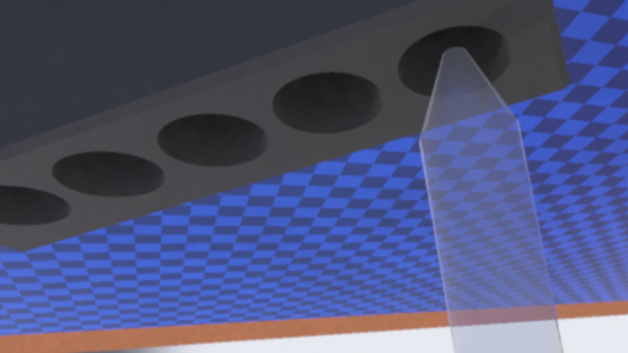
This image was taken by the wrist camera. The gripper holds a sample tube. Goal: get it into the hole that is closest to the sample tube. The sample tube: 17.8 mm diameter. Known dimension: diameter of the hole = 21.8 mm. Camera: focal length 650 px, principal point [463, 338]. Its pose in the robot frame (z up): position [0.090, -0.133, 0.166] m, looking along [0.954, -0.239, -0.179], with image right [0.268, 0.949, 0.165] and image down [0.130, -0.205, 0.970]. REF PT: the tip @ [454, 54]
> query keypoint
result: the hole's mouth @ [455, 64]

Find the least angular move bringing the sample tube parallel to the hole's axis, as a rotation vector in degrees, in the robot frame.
[0, 0, 0]
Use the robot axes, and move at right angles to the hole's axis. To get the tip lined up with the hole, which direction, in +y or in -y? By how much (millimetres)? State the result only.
-y, 1 mm
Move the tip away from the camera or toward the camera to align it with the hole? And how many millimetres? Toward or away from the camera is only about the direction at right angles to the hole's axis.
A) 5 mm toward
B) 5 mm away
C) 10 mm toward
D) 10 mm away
B
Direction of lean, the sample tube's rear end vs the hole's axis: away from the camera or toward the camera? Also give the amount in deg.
0°
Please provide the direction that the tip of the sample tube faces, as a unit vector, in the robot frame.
[0.00, 0.00, -1.00]
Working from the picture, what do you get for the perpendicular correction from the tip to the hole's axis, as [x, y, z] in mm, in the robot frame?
[4.5, -1.1, 0.0]
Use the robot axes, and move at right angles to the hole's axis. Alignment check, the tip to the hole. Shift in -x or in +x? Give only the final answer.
+x
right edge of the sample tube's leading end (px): [466, 52]
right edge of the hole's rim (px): [512, 52]
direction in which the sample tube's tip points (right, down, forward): [-0.16, -0.97, 0.18]
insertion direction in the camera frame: [-0.16, -0.97, 0.18]
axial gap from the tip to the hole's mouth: 1 mm
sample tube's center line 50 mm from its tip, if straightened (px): [503, 322]
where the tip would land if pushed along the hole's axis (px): [453, 49]
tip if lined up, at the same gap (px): [456, 69]
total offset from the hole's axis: 5 mm
